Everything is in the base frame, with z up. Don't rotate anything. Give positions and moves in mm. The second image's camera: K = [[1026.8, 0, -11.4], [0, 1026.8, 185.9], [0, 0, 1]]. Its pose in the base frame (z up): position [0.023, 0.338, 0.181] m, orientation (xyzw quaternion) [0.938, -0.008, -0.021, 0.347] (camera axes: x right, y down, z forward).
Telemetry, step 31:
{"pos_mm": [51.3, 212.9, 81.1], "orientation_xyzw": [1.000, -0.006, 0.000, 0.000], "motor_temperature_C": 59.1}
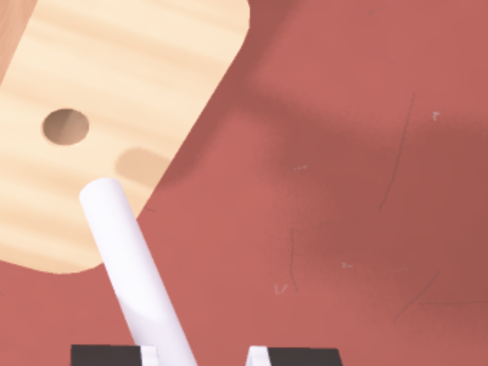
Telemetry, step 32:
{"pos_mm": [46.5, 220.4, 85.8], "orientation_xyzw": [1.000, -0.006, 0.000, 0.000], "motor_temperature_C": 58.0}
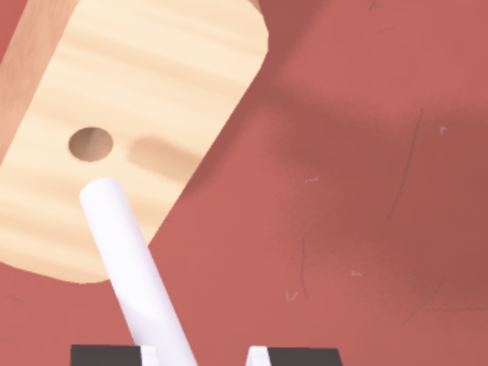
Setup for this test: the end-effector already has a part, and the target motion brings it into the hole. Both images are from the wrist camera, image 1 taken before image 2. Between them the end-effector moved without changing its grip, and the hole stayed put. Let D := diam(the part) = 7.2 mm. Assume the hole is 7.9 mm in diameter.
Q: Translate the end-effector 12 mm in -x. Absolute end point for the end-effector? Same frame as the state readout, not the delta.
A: [34.5, 220.4, 85.8]

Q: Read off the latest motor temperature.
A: 58.0 C

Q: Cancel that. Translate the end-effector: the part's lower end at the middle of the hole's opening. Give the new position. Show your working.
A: Now at [46.5, 220.4, 85.8]
Move by [-0.8, -2.9, -16.0]
x: 46.5 - 0.8 = 45.7
y: 220.4 - 2.9 = 217.5
z: 85.8 - 16.0 = 69.8
Answer: [45.7, 217.5, 69.8]

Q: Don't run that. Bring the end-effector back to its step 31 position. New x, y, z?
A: [51.3, 212.9, 81.1]
